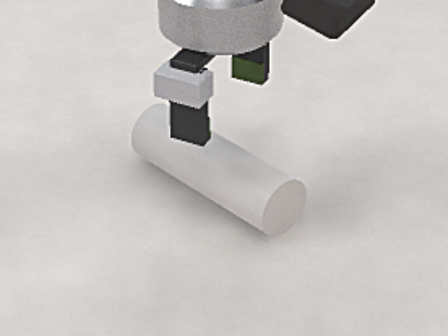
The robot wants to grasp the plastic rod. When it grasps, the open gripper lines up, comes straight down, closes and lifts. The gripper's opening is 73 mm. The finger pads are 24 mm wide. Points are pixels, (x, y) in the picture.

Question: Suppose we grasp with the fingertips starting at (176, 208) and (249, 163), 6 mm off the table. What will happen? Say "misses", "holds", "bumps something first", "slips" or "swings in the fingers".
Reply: holds
